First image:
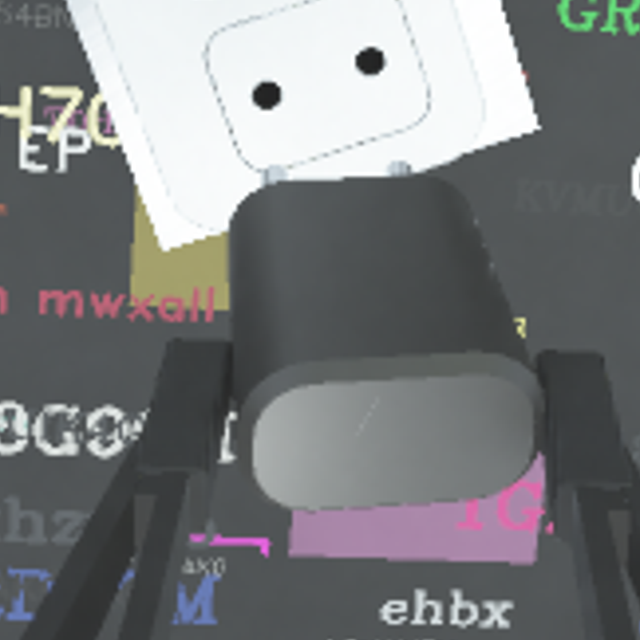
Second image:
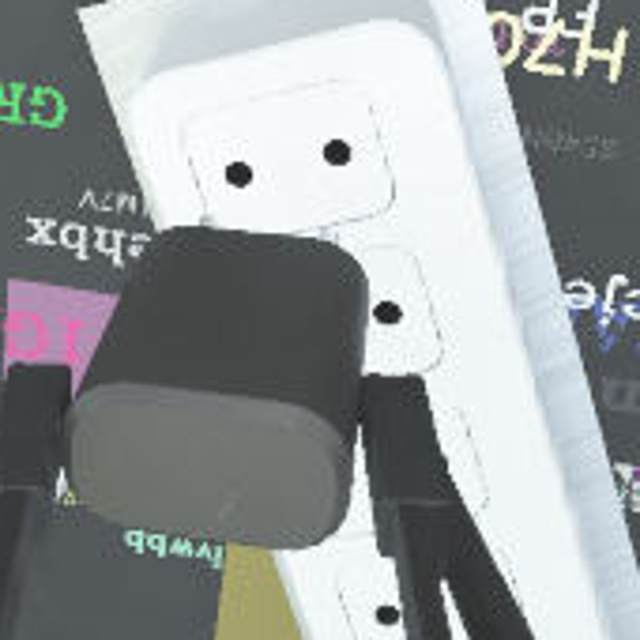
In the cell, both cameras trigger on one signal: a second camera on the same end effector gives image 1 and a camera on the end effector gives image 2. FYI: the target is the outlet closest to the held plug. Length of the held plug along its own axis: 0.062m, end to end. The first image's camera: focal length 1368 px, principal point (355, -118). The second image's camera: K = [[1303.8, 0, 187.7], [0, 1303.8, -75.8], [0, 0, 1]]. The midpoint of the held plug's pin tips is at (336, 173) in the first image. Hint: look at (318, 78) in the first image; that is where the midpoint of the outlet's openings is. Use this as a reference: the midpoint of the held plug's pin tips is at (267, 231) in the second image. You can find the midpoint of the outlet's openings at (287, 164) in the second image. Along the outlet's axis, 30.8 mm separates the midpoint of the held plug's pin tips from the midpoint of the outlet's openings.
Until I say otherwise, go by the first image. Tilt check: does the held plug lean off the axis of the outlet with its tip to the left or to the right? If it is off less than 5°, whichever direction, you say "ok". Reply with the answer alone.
ok
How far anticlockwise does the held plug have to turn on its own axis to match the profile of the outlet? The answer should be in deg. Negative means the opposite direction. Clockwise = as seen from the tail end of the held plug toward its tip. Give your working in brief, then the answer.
Across its tip, its midline runs from (261, 176) to (411, 170)
Matched to the outlet, that would run from (265, 197) to (408, 149)
So it's rolled about 18° clockwise
Final answer: +18
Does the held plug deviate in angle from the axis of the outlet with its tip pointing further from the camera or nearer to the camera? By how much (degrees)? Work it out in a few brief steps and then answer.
Tip at (336, 173)
50 mm back along its center line: (380, 375)
If it were straight, that would be at (360, 351)
The difference has a component of 27.4 px further from the camera
At about 7.54 px/mm, that's 27.4 / 7.54 = 3.6 mm
Its tail end leans asin(3.6 / 50) = 4° that way, so its tip points nearer to the camera
Final answer: 4° nearer
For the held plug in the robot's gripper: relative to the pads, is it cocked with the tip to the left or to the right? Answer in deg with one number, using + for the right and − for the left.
-9
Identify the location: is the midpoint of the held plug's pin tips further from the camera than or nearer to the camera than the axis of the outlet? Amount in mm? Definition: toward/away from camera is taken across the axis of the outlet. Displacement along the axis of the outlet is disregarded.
4.1 mm further
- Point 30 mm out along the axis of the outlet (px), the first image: (327, 147)
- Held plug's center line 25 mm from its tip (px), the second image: (245, 311)
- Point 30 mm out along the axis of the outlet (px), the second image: (276, 251)
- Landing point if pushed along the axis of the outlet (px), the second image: (280, 144)
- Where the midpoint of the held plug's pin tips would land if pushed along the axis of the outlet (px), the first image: (326, 99)
